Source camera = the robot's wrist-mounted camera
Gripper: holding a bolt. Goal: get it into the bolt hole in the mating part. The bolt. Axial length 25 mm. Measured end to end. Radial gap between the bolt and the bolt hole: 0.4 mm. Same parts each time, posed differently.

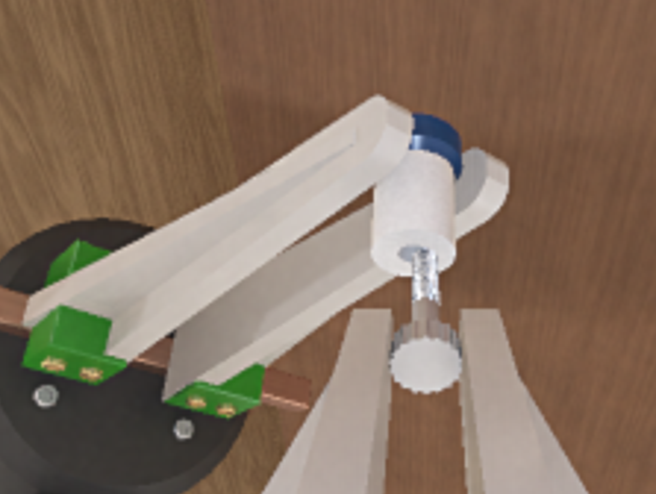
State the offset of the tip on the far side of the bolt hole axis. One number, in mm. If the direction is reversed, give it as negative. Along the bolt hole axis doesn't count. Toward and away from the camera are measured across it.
0.0
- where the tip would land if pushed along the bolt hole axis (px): x=425, y=254

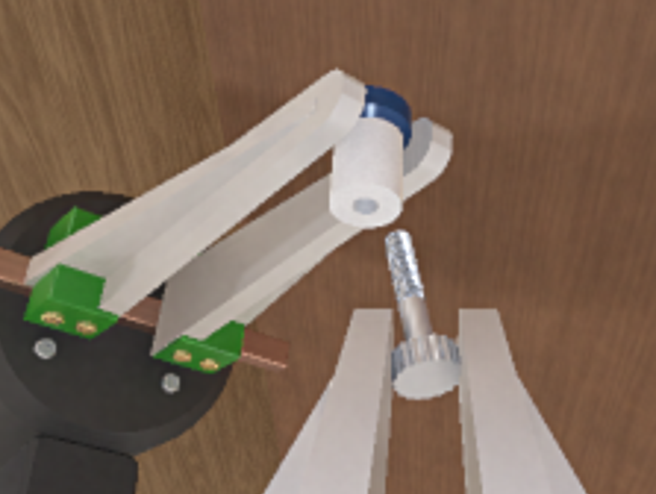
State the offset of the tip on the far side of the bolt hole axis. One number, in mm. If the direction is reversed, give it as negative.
-17.9
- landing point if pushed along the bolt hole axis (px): x=399, y=140

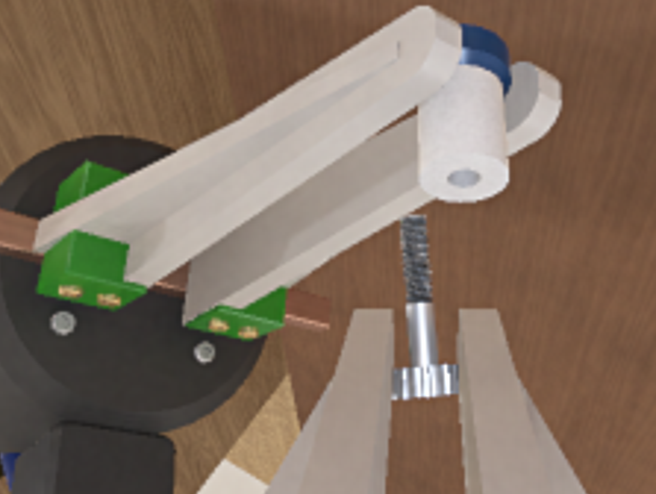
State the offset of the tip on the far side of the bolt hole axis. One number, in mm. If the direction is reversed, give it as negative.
0.3
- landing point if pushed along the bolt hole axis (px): x=412, y=181

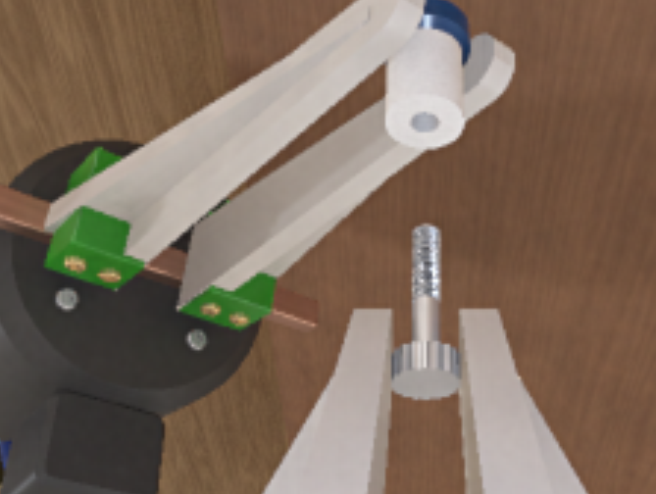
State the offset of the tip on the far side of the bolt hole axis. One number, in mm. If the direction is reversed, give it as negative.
-0.1
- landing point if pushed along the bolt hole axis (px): x=426, y=122

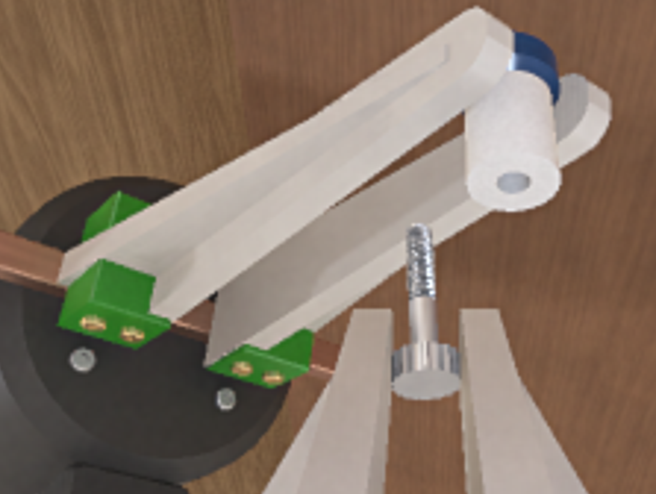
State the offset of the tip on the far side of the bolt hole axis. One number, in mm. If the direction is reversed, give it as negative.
10.5
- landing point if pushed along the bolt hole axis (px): x=418, y=230

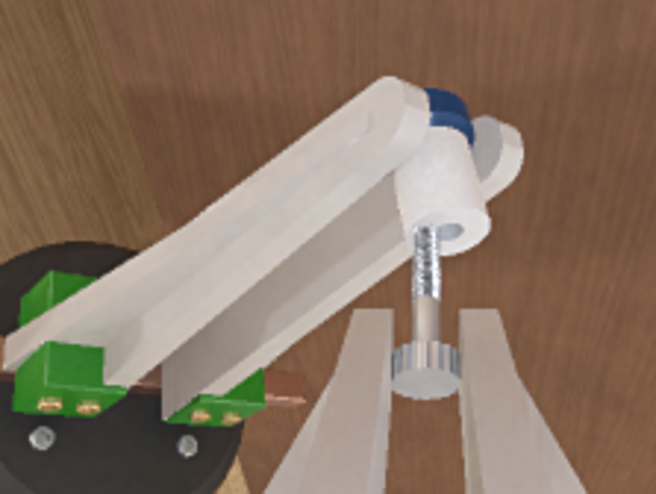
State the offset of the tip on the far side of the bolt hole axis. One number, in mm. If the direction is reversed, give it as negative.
-2.3
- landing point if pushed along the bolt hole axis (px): x=425, y=229

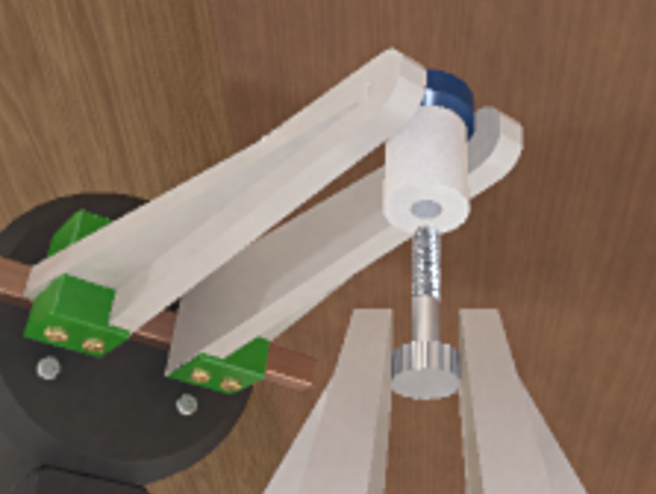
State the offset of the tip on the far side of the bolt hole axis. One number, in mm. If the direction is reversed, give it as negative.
0.0
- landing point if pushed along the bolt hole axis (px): x=426, y=209

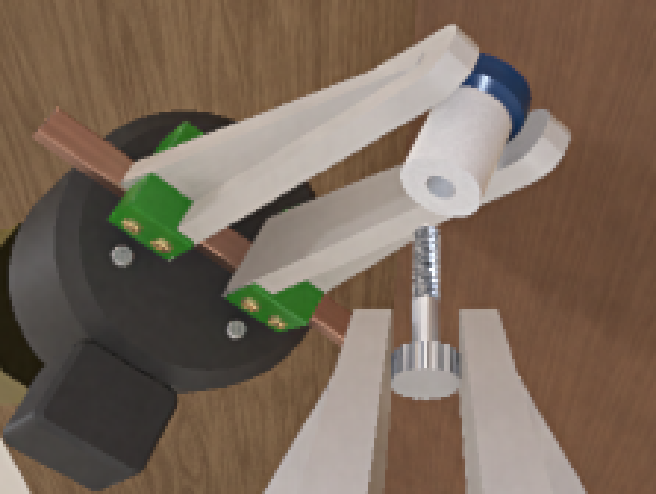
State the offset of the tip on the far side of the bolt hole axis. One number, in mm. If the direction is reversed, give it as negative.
2.5
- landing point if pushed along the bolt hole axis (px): x=441, y=198
